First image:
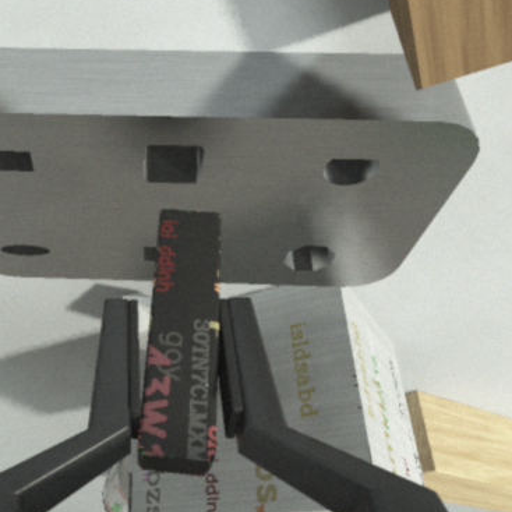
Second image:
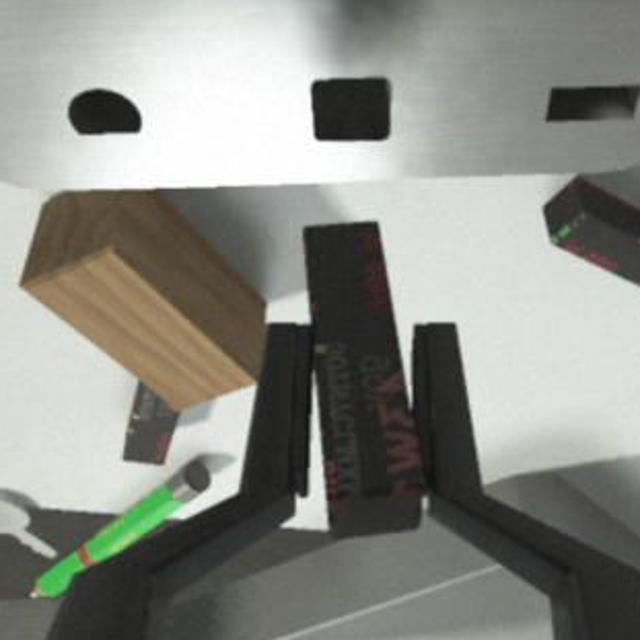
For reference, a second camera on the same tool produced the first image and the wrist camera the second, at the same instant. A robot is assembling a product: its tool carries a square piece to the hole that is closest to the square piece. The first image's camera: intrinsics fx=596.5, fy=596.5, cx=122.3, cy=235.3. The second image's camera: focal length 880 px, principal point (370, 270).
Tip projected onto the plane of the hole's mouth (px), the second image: (337, 150)
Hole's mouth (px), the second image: (351, 111)
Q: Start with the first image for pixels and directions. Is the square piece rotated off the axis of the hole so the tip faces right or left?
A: Right
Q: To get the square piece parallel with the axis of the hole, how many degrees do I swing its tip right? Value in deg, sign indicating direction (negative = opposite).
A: -4
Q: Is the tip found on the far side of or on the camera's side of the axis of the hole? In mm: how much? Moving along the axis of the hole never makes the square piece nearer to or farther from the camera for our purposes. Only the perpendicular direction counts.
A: Camera's side, 8 mm
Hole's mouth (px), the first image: (173, 164)
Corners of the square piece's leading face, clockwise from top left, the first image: (164, 208), (217, 212), (211, 241), (162, 237)
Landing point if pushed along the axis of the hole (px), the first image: (186, 139)
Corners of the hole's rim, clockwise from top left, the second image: (309, 79), (392, 76), (390, 140), (313, 143)
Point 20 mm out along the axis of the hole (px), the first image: (173, 240)
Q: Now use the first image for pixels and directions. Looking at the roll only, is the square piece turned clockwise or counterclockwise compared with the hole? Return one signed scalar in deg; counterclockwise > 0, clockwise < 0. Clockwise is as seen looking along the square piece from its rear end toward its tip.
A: 0
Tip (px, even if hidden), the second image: (341, 245)
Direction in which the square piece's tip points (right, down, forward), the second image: [-0.11, -0.74, 0.66]
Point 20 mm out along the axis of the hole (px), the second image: (356, 197)
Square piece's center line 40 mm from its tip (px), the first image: (175, 440)
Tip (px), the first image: (188, 225)
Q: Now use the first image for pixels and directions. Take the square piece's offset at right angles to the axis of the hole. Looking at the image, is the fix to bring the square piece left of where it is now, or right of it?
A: The fix is to bring it left.
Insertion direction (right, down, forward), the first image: [0.04, -0.83, 0.56]
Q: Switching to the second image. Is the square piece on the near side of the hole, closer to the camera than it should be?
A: No
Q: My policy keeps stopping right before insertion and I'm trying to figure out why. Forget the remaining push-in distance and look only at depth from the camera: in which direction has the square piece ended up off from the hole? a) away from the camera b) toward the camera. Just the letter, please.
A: a
